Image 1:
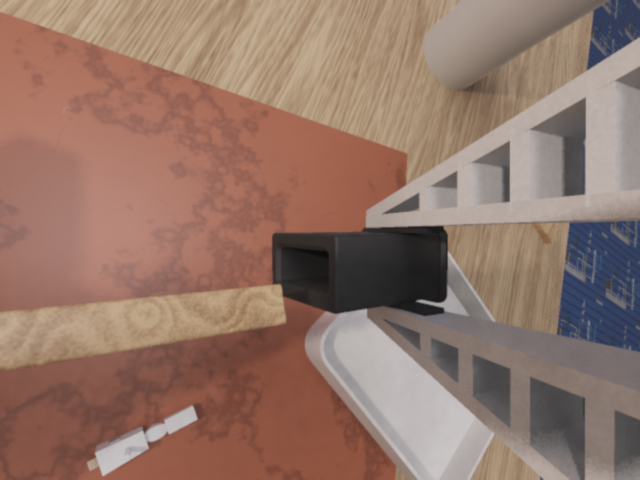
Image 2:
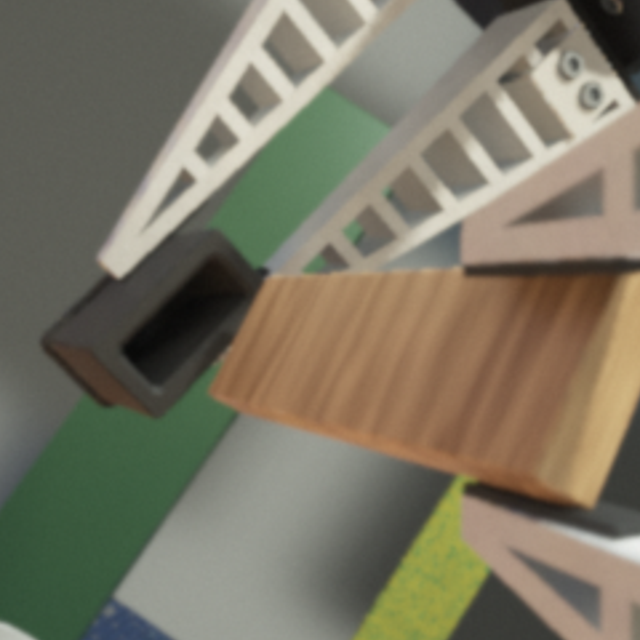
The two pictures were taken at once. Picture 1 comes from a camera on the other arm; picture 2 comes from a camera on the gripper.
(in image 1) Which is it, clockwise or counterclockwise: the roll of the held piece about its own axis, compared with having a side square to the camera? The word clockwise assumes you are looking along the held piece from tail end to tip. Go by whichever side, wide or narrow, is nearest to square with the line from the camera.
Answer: Counterclockwise
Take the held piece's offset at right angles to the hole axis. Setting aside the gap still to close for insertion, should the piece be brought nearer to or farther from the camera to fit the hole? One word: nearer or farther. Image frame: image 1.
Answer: farther
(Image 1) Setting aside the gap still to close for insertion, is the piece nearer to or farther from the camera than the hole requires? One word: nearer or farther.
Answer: nearer
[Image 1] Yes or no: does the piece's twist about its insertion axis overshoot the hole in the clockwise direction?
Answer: No
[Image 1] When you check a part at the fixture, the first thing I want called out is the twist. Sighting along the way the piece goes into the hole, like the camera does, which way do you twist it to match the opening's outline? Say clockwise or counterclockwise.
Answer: clockwise
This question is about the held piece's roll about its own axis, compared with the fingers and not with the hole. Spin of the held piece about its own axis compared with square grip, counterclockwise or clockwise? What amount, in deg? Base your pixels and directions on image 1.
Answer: Clockwise, 29°
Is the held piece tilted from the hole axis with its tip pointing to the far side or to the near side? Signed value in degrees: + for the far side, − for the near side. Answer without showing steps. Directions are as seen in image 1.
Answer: 0
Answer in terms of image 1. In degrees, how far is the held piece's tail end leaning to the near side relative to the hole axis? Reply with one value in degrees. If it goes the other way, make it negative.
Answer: 0
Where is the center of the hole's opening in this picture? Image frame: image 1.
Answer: (299, 268)
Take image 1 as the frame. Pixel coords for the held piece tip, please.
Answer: (262, 309)
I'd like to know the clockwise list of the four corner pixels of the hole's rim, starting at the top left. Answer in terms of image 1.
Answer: (277, 246), (326, 251), (326, 295), (277, 281)
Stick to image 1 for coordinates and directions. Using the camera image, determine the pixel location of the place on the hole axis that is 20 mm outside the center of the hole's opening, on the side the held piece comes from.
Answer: (217, 274)
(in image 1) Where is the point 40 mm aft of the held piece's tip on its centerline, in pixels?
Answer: (30, 341)
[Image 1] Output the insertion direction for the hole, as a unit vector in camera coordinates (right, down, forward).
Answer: [0.83, -0.02, 0.55]
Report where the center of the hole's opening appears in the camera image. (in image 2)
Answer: (187, 322)
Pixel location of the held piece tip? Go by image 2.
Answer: (257, 345)
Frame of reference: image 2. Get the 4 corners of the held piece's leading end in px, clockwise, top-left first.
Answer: (267, 275), (305, 298), (246, 415), (206, 393)
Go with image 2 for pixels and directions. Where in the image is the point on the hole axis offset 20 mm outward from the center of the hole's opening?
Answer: (231, 325)
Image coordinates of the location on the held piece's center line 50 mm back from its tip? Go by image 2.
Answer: (423, 364)
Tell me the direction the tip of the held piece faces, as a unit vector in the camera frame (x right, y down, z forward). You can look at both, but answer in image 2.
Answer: [-0.47, -0.02, 0.88]
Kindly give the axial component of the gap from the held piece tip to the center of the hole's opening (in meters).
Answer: 0.011 m
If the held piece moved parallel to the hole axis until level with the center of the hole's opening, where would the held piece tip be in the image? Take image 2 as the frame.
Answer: (232, 342)
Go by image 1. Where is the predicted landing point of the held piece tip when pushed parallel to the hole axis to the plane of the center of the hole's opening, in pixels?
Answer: (306, 303)
